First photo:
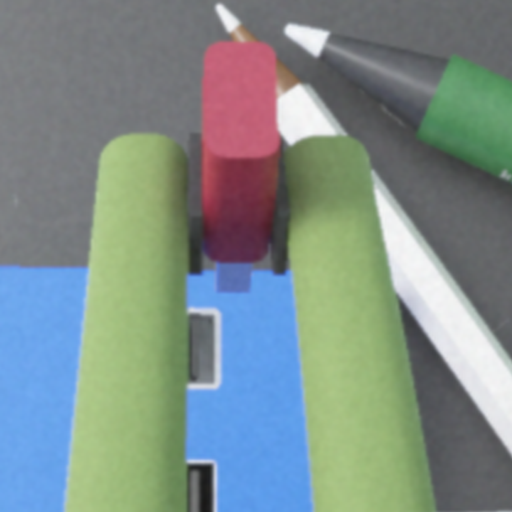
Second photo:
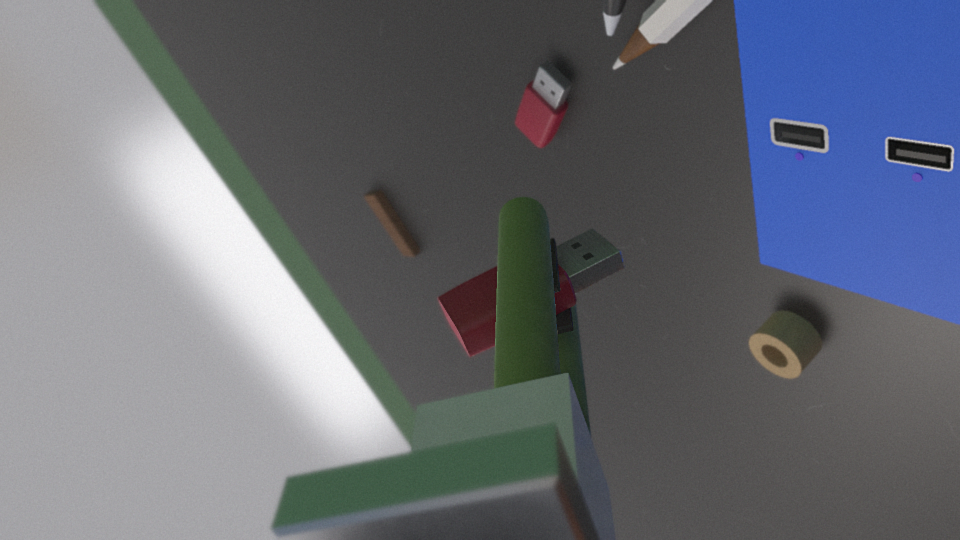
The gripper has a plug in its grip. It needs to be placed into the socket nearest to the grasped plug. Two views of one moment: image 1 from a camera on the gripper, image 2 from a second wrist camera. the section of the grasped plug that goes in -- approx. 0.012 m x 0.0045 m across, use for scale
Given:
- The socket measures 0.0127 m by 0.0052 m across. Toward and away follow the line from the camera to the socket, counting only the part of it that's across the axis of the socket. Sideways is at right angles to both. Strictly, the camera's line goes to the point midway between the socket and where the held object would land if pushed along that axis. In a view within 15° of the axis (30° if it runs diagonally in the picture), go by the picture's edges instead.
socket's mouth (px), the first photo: (201, 348)
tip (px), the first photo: (232, 253)
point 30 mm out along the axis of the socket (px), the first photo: (212, 328)
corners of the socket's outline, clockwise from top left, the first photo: (186, 313), (215, 313), (215, 384), (186, 384)
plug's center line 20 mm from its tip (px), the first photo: (237, 174)
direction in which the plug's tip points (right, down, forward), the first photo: [0.04, 0.53, 0.85]
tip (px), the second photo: (608, 247)
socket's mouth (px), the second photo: (798, 135)
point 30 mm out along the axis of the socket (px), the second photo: (716, 197)
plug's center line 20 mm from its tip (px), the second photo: (523, 290)
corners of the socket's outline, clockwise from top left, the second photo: (773, 121), (824, 128), (825, 149), (774, 141)
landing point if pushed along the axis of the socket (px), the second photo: (771, 127)
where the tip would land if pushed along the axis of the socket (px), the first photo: (206, 310)
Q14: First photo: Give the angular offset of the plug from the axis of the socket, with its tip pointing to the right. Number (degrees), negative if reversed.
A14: +3
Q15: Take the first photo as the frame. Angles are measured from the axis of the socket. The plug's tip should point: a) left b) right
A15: a
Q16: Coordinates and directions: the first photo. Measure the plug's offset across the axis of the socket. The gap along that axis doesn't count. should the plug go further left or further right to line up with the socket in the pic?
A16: further left
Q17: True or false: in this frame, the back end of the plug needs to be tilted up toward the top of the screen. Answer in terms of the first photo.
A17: False
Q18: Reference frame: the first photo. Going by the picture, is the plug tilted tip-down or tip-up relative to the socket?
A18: tip-down
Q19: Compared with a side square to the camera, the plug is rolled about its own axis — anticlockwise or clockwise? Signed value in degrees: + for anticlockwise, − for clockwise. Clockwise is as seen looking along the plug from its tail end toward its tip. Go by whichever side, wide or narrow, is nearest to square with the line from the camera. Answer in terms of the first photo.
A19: +4
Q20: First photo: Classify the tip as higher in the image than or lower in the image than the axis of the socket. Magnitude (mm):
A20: higher, 6.9 mm
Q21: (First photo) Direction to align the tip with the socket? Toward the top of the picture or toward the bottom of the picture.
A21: down
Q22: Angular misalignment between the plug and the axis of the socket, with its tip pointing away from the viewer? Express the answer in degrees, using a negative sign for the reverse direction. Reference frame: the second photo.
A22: -16
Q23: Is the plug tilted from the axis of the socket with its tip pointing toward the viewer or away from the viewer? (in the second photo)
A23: toward
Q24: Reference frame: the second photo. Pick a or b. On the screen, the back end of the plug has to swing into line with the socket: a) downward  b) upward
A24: a
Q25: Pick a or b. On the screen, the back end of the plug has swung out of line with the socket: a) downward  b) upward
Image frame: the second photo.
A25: b
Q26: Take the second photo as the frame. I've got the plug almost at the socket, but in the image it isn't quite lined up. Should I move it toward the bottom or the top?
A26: bottom
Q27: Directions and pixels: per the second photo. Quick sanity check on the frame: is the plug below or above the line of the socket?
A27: Above
